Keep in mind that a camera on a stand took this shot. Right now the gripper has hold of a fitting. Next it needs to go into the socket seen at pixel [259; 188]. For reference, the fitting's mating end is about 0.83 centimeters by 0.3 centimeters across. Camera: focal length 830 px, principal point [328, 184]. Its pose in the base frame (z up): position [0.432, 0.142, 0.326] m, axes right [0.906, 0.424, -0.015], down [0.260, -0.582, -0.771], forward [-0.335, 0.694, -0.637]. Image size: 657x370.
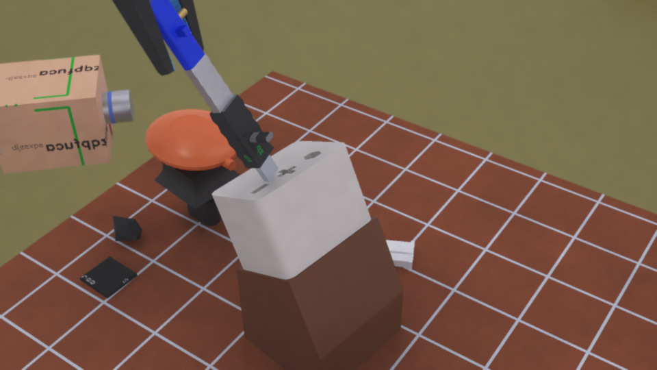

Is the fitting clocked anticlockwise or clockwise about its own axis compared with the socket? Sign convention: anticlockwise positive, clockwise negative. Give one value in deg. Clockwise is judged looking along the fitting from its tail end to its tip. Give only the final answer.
10
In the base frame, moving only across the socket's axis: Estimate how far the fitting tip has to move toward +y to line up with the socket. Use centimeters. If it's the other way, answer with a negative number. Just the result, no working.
-0.8
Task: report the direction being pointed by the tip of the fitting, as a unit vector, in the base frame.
[0.39, 0.17, -0.90]
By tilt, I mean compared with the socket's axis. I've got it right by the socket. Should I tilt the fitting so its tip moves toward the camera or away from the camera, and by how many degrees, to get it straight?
Tip toward the camera, 14°
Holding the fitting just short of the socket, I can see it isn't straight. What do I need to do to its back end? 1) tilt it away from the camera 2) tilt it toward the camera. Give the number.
1
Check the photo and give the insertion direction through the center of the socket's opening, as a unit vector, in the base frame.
[0.41, -0.14, -0.90]
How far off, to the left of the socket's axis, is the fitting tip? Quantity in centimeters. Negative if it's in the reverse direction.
-0.7
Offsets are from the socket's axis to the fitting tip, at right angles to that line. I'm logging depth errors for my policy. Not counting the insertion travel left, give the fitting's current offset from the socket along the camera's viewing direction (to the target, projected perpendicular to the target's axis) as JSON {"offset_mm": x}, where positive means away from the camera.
{"offset_mm": 5}
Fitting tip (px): [271, 175]
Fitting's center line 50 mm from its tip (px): [212, 87]
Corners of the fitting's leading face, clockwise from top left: [273, 168], [278, 168], [269, 181], [264, 181]
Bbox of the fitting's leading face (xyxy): [264, 168, 278, 181]
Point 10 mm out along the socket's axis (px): [251, 168]
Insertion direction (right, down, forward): [0.32, 0.88, 0.34]
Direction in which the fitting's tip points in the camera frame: [0.44, 0.70, 0.56]
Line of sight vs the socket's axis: 71°
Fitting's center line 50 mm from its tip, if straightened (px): [230, 68]
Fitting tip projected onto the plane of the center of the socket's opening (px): [273, 179]
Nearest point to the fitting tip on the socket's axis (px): [258, 184]
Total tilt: 18°
